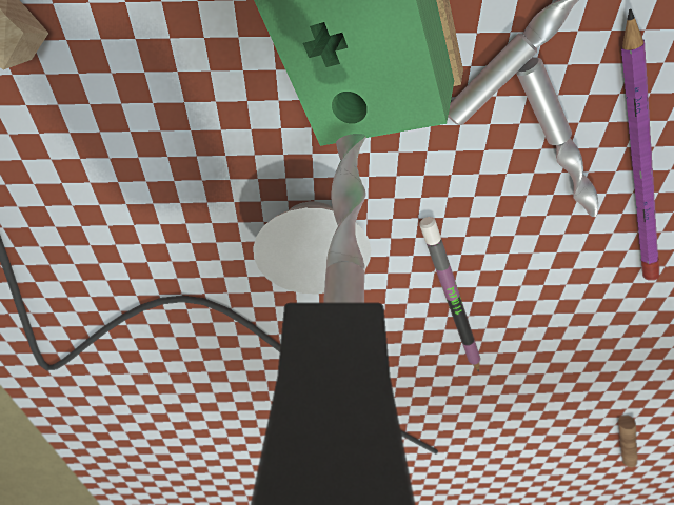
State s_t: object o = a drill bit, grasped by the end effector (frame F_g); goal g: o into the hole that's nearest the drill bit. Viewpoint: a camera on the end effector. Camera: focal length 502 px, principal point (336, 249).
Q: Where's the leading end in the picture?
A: (351, 139)
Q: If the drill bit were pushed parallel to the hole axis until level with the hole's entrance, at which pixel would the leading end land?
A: (362, 110)
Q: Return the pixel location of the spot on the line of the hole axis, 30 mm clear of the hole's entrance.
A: (323, 171)
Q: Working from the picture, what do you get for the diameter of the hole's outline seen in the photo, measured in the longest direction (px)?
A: 37 px
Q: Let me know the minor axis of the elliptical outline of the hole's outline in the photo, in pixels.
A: 31 px
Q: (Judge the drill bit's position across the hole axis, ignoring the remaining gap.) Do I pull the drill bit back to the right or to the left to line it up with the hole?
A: left
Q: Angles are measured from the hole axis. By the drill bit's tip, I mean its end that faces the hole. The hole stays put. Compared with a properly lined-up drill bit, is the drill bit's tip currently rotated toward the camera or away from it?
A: The tip is rotated 2.9° toward the camera.
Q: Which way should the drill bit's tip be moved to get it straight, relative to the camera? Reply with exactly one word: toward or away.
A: away
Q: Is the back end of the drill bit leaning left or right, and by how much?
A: Right, 12.6°
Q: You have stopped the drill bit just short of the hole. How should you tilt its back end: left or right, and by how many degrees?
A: Left, 12.6°
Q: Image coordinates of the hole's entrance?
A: (349, 107)
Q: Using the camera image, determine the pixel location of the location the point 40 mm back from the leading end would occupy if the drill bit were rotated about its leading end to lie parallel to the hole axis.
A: (311, 243)
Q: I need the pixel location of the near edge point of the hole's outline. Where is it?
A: (355, 92)
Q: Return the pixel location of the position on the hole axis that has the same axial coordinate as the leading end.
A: (337, 136)
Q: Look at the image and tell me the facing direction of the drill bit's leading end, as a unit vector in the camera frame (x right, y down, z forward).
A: [0.05, -0.82, 0.57]
